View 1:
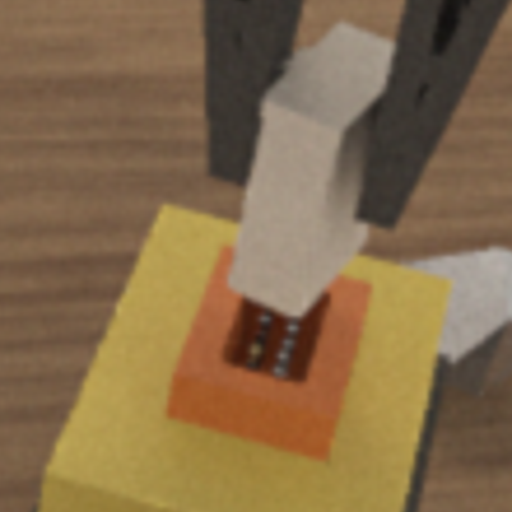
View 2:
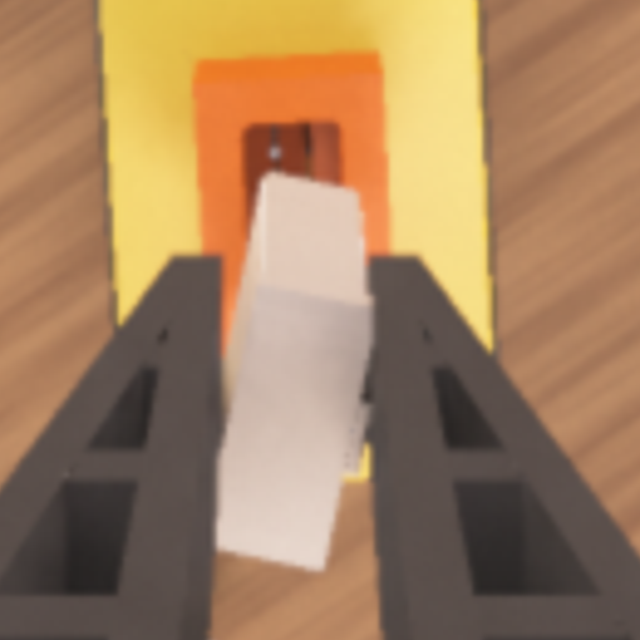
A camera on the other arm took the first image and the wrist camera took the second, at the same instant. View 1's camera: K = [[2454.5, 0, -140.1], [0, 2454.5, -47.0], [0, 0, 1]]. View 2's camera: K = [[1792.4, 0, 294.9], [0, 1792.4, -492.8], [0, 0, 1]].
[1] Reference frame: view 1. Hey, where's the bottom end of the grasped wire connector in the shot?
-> (297, 264)
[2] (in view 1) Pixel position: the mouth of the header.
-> (276, 326)
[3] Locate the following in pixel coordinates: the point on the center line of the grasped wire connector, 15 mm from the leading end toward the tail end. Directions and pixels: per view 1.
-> (323, 149)
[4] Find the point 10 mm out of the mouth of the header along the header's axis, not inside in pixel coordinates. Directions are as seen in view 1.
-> (293, 249)
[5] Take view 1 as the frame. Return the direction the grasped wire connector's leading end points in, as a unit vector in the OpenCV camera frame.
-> [-0.10, 0.86, 0.50]
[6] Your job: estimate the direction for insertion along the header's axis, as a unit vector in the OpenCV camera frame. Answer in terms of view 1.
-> [-0.10, 0.89, 0.45]
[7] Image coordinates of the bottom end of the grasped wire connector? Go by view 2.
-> (291, 282)
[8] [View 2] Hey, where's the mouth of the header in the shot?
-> (295, 223)
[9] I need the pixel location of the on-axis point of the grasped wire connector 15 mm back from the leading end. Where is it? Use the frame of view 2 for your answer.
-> (290, 365)
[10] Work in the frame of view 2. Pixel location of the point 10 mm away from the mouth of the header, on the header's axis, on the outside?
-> (297, 277)
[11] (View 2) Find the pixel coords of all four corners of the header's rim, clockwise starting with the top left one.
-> (239, 124), (341, 119), (351, 321), (249, 327)
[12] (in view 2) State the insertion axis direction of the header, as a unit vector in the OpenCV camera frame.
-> [-0.02, -0.05, 1.00]
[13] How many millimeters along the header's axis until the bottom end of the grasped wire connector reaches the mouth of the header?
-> 7 mm
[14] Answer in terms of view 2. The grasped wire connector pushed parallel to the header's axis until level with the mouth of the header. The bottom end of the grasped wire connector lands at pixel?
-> (289, 244)
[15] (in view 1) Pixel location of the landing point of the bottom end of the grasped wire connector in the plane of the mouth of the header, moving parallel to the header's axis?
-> (285, 319)
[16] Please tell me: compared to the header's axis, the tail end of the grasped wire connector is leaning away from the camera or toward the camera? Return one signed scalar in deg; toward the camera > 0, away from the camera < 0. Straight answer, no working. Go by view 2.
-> 3.2
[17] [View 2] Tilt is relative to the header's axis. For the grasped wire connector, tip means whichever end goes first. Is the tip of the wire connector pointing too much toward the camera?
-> No
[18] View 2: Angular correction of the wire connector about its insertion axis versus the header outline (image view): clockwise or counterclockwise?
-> counterclockwise
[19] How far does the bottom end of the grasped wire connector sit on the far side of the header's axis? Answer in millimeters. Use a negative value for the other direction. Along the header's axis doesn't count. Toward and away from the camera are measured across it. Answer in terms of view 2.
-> 2
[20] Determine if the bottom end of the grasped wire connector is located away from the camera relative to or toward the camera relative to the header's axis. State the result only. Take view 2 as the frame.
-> Away
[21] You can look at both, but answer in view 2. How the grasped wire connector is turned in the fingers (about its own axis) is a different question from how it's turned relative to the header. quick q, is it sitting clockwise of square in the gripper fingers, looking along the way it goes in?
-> yes
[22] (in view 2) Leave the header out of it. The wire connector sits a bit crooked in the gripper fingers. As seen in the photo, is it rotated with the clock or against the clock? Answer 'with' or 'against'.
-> with
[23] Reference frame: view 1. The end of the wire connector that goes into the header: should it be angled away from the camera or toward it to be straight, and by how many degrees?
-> Toward the camera, 3.2°
